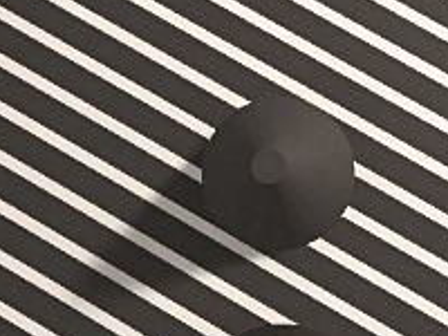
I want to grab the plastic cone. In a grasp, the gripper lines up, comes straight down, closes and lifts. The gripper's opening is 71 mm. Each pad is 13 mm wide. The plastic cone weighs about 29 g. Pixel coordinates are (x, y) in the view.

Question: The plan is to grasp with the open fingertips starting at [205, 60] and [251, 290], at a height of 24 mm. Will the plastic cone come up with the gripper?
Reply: No
